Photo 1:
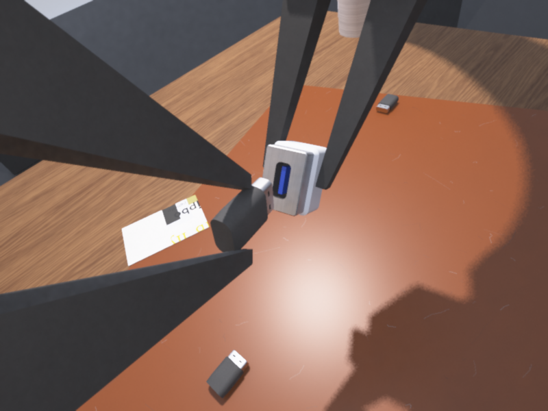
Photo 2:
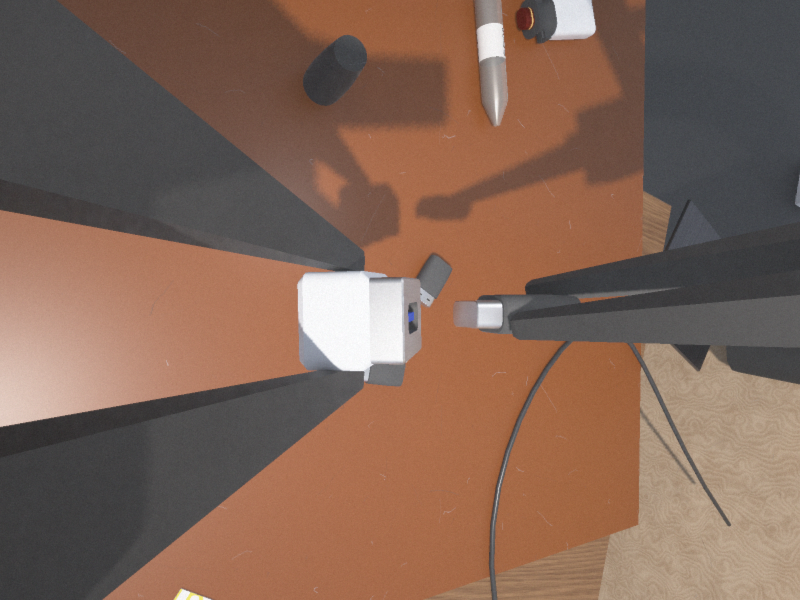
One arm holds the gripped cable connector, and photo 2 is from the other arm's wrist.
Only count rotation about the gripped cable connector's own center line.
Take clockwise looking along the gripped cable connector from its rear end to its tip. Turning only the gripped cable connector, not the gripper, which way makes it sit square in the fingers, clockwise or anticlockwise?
anticlockwise

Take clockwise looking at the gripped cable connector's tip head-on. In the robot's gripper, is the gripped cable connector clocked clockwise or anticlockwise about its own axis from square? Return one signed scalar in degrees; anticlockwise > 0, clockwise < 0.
24

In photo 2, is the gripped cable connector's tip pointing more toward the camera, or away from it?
toward

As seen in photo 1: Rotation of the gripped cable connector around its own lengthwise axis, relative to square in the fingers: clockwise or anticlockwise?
clockwise
